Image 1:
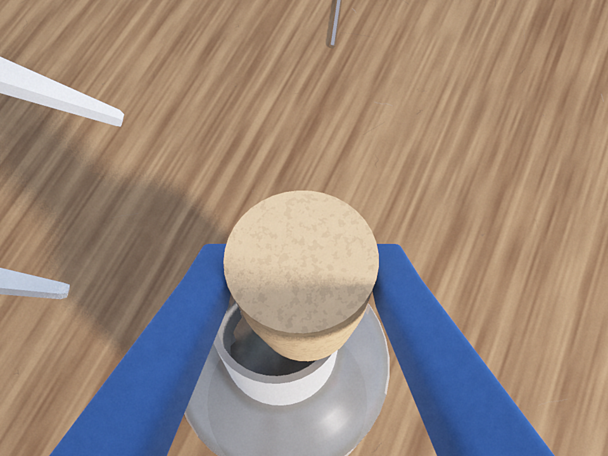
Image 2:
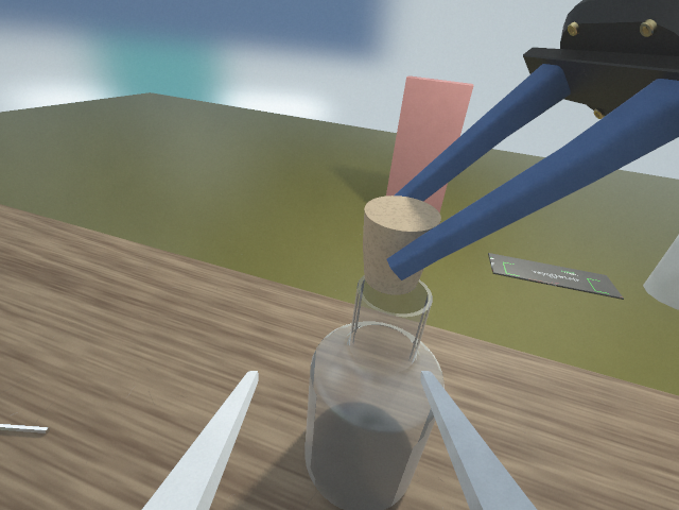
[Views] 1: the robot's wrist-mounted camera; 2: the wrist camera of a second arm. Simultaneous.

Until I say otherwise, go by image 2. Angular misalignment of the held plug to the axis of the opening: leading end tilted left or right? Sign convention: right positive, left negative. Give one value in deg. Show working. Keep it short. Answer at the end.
Leading end at (390, 277)
30 mm back along its center line: (400, 224)
If it were straight, that would be at (402, 223)
The difference has a component of 1.5 px left
At about 2.26 px/mm, that's 1.5 / 2.26 = 0.7 mm
Its tail end leans asin(0.7 / 30) = 1° that way, so its leading end points right
Answer: +1

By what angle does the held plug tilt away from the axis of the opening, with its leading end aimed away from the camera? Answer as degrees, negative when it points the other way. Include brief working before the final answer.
Leading end at (390, 277)
30 mm back along its center line: (400, 224)
If it were straight, that would be at (402, 223)
The difference has a component of 1.4 px closer to the camera
At about 0.97 px/mm, that's 1.4 / 0.97 = 1.4 mm
Its tail end leans asin(1.4 / 30) = 3° that way, so its leading end points farther from the camera
Answer: +3

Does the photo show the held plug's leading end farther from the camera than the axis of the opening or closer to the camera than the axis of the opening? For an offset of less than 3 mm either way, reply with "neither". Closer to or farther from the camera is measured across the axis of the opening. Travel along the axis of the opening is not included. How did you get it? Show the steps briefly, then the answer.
Image 2: leading end at (390, 277), opening at (394, 291)
Image 1: leading end at (305, 312), opening at (276, 315)
Let g be the gap along the axis, d the offset away from image 2's camera, and s the offset to the right in image 2
s ≈ -3.1 mm
In image 2 it looks 6.2 mm out along the axis: 0.8 g + 0.59 d + 0.01 s = 6.2
In image 1 it looks 8.0 mm across the axis (right is positive): 0.87 d - 0.49 s = 8.0
Solving: g = 2.3 mm, d = 7.4 mm
Answer: farther

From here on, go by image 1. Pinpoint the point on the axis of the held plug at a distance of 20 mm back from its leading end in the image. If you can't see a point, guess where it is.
(303, 285)

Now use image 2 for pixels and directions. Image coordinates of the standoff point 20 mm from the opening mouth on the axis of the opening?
(402, 255)

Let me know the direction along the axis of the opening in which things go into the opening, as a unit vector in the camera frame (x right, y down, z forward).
[-0.09, 0.84, 0.53]

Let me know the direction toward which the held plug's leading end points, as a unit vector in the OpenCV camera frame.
[-0.06, 0.82, 0.57]

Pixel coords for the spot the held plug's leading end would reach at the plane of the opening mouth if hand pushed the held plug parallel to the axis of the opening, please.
(390, 281)

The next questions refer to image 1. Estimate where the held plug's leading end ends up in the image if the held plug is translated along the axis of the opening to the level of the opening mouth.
(305, 314)

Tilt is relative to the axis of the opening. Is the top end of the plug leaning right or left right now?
Left

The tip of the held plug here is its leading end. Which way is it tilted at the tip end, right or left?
right
